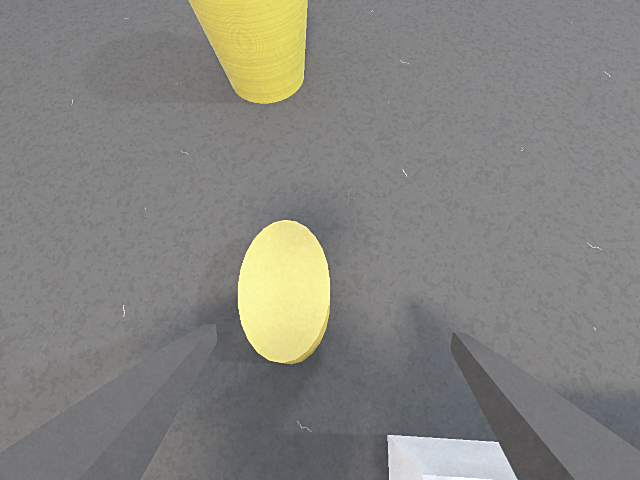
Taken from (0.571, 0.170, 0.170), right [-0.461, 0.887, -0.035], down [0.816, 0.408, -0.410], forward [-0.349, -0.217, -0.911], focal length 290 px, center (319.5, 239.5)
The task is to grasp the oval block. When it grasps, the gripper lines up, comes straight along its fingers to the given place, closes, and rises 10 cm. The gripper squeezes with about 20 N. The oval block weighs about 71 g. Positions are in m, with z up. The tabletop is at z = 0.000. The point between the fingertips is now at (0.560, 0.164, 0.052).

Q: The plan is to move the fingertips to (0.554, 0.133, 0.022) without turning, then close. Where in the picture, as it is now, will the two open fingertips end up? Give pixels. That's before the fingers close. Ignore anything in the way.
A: (194, 300) and (371, 305)

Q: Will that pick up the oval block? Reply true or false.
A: true

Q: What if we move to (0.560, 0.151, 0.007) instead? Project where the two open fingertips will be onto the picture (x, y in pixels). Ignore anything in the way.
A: (225, 330) and (394, 335)

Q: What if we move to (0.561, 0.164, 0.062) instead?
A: (204, 332) and (461, 341)

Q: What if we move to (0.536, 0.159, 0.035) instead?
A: (249, 283) and (441, 288)
